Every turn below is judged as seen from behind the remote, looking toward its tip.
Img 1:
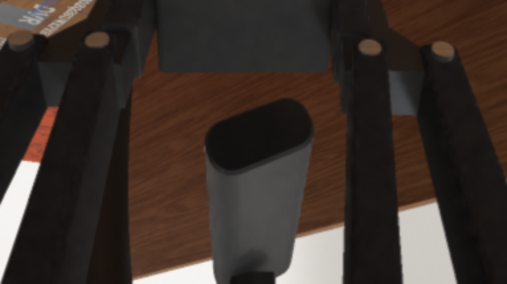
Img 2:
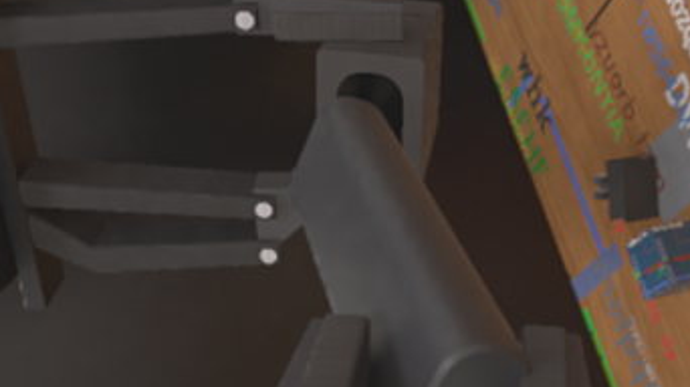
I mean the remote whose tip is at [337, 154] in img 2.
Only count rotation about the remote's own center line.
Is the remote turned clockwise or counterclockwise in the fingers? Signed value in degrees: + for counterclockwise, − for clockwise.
-24
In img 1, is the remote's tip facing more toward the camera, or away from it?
toward
